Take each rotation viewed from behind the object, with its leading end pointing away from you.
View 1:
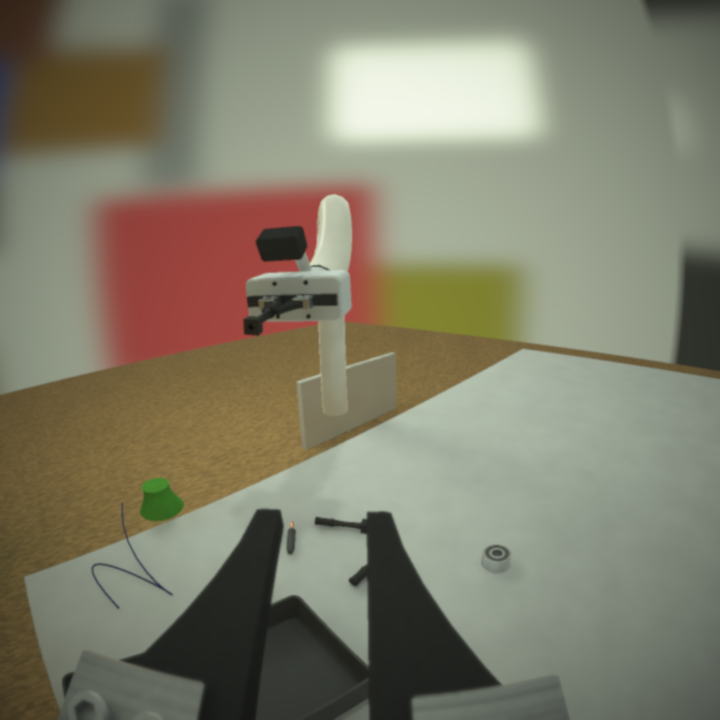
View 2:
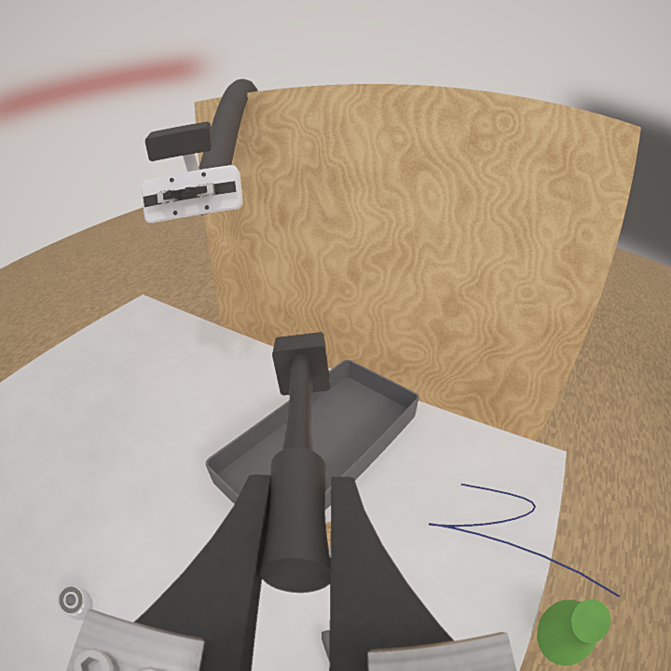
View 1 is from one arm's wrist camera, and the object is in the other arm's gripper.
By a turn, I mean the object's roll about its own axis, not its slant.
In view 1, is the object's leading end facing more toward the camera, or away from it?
toward

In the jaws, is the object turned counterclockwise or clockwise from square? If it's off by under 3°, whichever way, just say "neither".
counterclockwise

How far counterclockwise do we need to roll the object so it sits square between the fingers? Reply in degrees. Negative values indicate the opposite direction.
-6

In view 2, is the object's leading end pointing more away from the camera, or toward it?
away
